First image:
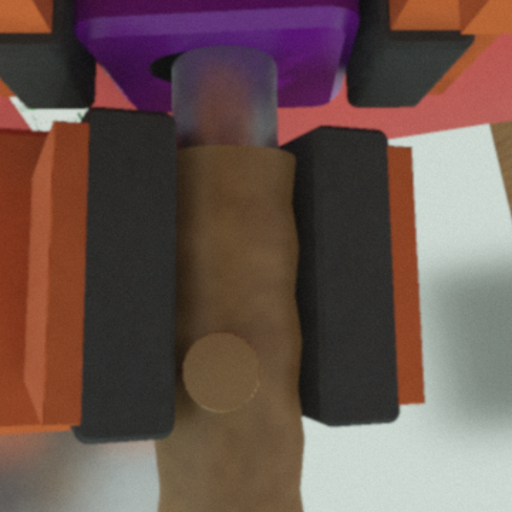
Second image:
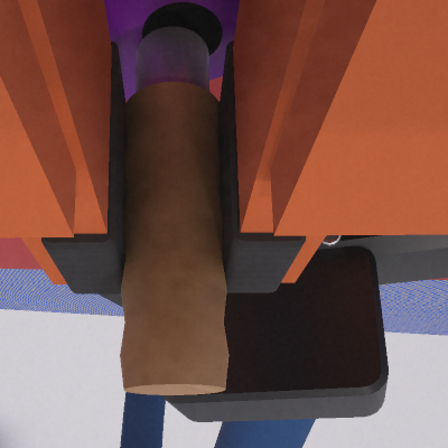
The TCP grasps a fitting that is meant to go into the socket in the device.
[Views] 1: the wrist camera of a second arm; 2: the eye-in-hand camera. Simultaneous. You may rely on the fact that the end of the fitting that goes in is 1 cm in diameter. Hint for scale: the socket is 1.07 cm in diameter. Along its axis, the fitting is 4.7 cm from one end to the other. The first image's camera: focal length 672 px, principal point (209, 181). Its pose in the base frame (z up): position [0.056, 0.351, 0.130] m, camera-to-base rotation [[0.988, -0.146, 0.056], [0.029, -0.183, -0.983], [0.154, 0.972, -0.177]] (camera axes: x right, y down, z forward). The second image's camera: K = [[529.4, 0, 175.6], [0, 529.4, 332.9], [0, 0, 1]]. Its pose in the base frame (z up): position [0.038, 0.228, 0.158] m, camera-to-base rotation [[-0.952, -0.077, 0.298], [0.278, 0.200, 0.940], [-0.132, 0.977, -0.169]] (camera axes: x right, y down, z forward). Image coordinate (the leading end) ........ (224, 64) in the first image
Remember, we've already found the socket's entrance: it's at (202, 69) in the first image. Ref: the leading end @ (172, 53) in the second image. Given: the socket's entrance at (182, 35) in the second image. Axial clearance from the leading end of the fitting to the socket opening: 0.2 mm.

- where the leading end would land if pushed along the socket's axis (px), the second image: (172, 51)
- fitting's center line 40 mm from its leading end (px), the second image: (174, 336)

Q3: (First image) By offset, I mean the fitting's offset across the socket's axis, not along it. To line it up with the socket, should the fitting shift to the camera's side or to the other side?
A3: the other side

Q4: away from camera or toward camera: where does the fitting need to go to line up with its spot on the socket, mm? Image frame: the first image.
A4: away from camera, 2.3 mm
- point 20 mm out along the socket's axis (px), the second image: (183, 171)
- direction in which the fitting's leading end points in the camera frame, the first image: [-0.01, -0.98, 0.18]

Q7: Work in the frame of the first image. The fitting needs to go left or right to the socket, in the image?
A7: Left

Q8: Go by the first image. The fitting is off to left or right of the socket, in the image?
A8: Right
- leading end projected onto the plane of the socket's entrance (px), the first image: (224, 61)
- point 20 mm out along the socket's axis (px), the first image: (203, 271)

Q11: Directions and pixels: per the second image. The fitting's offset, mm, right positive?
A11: -1.3 mm
